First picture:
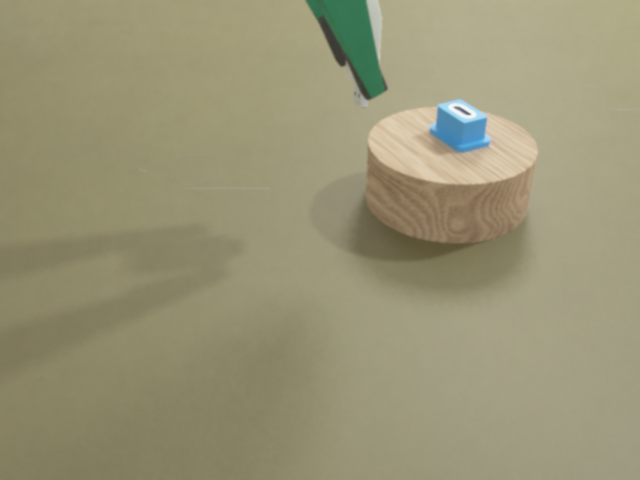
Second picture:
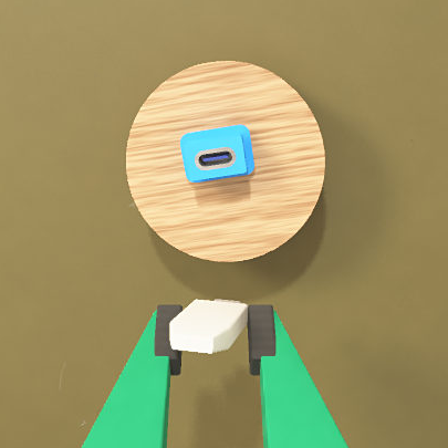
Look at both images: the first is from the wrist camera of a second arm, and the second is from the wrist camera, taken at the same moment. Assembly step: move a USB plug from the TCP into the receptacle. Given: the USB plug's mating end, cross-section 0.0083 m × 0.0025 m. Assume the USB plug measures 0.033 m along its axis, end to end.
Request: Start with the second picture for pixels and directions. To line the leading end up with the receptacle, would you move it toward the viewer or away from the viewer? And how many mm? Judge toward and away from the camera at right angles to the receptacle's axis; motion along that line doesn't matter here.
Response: toward, 36.3 mm
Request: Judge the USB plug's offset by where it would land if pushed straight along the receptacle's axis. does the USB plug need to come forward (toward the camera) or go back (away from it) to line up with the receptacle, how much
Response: forward, 36.3 mm
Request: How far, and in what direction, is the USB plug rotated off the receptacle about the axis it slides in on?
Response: 10 degrees clockwise
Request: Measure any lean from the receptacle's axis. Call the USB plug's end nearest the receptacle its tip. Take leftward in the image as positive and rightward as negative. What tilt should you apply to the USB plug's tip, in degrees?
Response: 12°
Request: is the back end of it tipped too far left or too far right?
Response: left
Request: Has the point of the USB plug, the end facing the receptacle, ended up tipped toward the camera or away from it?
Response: Away from it
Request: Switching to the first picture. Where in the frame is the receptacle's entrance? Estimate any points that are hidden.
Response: (462, 110)
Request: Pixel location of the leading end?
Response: (360, 105)
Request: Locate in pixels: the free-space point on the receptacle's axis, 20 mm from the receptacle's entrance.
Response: (468, 53)
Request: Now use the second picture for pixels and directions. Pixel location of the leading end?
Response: (227, 304)
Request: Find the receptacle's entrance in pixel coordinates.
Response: (215, 158)
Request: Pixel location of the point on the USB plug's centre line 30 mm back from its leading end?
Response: (195, 339)
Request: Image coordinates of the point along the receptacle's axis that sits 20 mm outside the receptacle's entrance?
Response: (209, 171)
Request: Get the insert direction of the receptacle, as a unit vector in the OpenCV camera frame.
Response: [0.05, -0.34, 0.94]
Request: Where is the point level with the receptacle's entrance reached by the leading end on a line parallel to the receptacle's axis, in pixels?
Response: (229, 292)
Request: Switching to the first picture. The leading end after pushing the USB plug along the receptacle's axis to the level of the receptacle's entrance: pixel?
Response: (359, 131)
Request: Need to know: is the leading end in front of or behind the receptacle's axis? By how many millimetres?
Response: in front, 20.0 mm
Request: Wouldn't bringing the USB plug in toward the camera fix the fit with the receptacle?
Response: No
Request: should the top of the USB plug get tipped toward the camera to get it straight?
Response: yes
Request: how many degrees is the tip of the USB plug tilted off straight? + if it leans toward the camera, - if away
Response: +13°
